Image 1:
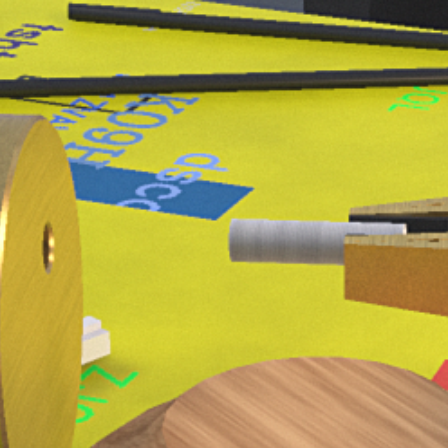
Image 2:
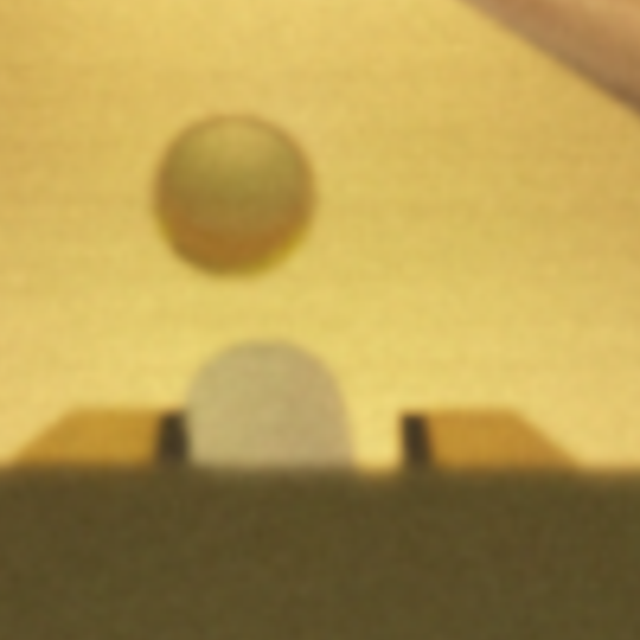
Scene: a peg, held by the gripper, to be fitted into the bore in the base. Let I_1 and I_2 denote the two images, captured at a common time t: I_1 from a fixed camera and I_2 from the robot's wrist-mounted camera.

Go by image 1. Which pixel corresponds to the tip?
[232, 240]
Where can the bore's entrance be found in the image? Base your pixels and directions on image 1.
[48, 247]
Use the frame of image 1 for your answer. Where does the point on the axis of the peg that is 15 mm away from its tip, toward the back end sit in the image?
[297, 242]
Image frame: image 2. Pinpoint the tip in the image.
[263, 418]
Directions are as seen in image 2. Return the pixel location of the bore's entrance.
[233, 197]
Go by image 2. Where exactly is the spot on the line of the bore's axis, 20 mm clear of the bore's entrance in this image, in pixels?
[227, 261]
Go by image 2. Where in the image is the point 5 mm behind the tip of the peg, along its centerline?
[267, 445]
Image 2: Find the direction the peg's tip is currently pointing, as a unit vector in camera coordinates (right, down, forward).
[-0.07, -0.32, 0.94]
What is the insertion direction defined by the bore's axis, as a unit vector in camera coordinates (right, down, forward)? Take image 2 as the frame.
[-0.01, -0.31, 0.95]
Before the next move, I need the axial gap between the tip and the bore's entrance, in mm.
43 mm
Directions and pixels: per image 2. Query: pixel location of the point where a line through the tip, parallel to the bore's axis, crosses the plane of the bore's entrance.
[270, 250]
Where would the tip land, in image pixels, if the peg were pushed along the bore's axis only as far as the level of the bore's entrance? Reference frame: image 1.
[44, 236]
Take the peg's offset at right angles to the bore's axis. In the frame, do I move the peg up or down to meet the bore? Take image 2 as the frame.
up
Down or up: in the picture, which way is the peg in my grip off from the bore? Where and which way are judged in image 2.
down
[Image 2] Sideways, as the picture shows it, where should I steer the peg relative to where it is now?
Further left
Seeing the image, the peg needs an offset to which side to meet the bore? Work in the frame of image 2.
The left
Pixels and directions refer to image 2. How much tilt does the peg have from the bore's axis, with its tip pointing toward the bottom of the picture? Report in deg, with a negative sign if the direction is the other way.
-1
